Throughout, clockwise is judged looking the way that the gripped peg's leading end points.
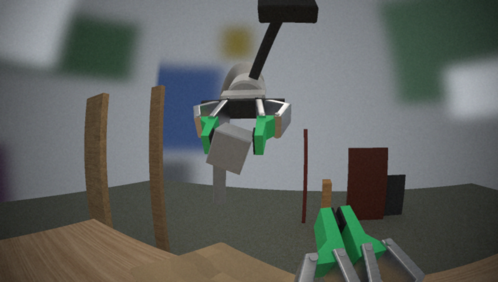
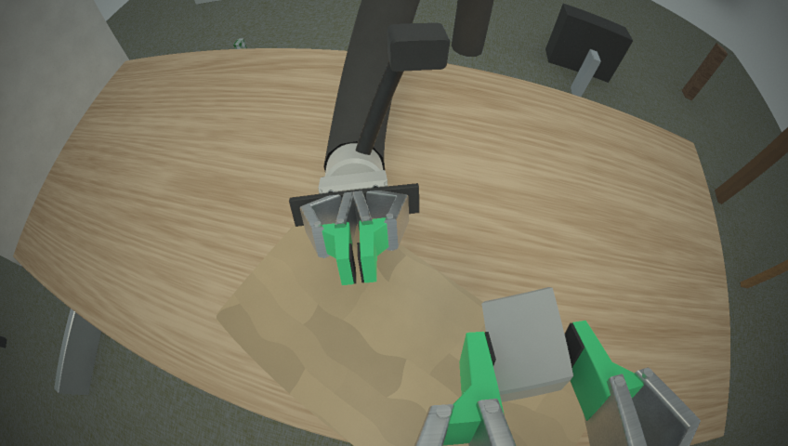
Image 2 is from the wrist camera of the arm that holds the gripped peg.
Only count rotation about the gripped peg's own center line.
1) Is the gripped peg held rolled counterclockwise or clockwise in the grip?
counterclockwise
